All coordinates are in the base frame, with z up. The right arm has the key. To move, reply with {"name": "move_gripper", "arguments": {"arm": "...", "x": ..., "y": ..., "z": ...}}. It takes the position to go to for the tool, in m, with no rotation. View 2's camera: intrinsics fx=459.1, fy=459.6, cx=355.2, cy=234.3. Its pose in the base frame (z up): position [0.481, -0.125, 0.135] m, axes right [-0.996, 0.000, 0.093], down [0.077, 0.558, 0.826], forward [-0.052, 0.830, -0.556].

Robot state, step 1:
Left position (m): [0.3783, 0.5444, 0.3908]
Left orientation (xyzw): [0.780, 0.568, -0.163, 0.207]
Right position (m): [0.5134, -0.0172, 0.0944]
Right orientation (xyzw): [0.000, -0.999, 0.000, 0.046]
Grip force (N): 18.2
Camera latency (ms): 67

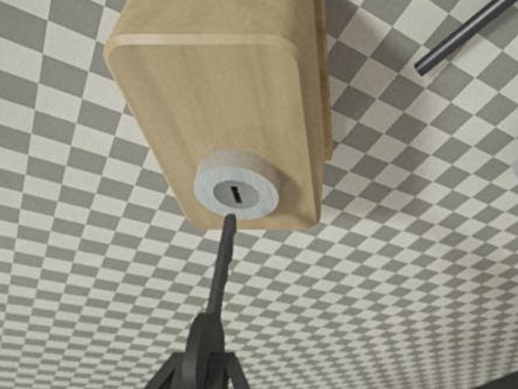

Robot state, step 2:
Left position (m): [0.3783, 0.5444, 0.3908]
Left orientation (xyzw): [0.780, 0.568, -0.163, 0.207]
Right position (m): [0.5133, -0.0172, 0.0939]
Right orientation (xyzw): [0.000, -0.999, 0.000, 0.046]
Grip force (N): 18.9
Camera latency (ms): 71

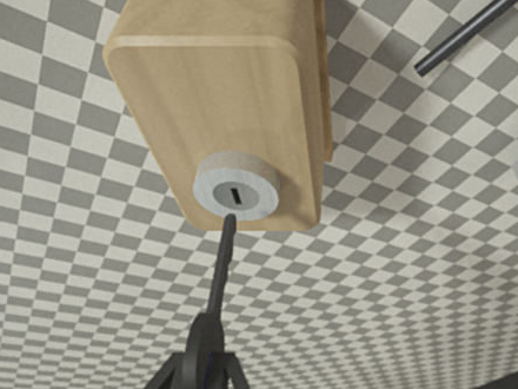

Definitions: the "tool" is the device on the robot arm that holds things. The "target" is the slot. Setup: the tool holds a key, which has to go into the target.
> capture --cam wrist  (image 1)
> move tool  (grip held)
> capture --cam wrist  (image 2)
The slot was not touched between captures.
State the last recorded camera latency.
71 ms

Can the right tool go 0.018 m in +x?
{"name": "move_gripper", "arguments": {"arm": "right", "x": 0.5313, "y": -0.0172, "z": 0.0939}}
